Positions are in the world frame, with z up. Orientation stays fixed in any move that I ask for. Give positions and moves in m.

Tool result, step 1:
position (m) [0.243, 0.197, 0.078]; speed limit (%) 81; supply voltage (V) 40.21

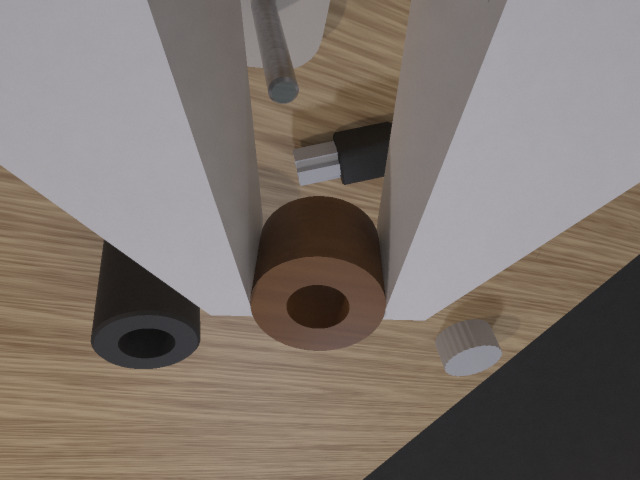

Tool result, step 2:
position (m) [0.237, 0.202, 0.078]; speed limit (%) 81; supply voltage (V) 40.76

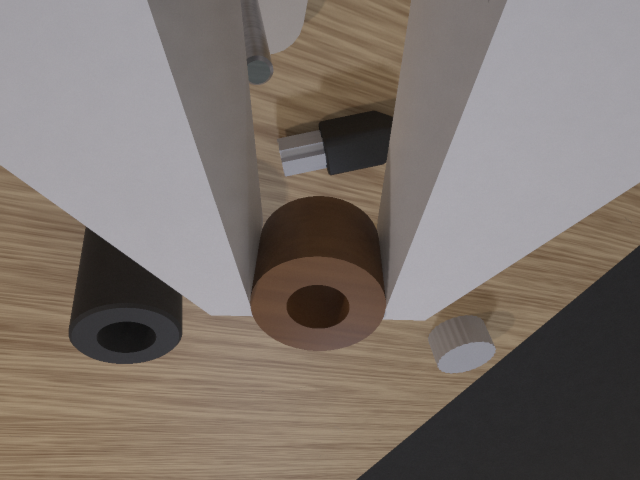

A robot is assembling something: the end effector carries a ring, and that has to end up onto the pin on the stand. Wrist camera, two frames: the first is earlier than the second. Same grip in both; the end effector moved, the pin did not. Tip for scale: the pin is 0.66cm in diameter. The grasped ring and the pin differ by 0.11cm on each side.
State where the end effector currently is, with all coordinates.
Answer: [0.237, 0.202, 0.078]

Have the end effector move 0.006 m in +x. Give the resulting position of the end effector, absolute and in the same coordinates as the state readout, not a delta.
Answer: [0.243, 0.202, 0.078]

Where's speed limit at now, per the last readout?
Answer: 81%
